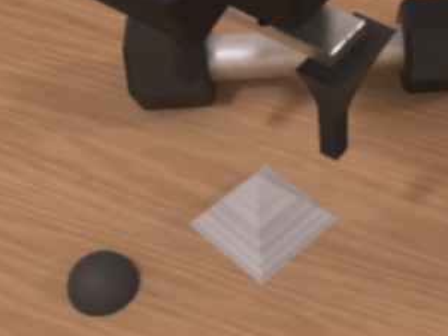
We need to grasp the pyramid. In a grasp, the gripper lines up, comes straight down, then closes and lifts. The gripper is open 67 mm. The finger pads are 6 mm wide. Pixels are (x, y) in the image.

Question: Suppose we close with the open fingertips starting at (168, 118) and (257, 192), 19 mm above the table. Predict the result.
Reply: A finger hits the pyramid on the way in.
